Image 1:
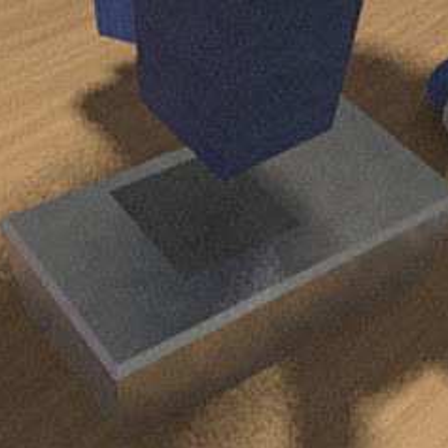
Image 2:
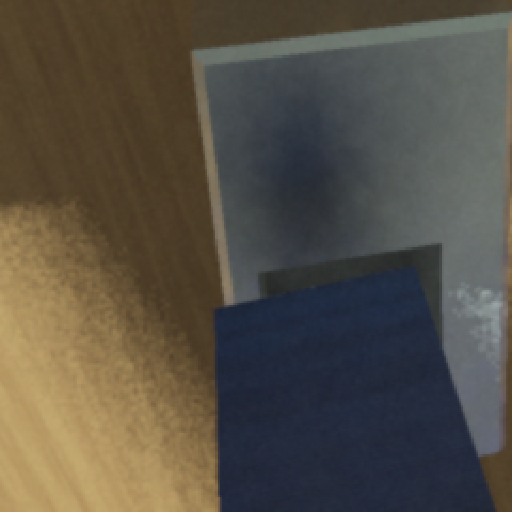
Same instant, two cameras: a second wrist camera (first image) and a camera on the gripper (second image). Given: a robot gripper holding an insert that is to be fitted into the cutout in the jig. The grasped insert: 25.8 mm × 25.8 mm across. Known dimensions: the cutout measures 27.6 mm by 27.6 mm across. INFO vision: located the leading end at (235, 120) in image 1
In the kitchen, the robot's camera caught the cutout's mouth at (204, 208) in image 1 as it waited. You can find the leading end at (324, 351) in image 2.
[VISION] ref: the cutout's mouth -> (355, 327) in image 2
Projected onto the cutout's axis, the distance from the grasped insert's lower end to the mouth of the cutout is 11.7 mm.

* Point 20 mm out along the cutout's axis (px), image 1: (209, 110)
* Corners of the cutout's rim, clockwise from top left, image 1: (108, 191), (220, 146), (301, 224), (185, 280)
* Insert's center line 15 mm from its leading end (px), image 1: (242, 36)
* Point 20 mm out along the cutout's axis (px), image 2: (379, 459)
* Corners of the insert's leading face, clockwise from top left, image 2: (225, 306), (404, 267), (413, 391), (248, 431)
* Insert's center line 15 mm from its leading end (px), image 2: (344, 466)
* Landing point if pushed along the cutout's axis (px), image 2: (315, 282)
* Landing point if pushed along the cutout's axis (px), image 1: (230, 174)
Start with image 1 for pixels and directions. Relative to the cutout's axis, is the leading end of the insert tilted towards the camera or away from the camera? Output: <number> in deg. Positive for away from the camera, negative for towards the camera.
+2
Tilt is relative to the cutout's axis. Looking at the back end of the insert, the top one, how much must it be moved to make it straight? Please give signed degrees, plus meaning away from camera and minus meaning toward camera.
+2°
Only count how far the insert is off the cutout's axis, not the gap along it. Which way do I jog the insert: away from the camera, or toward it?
toward
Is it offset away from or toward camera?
Away
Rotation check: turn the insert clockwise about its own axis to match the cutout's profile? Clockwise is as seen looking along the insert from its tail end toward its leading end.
Yes
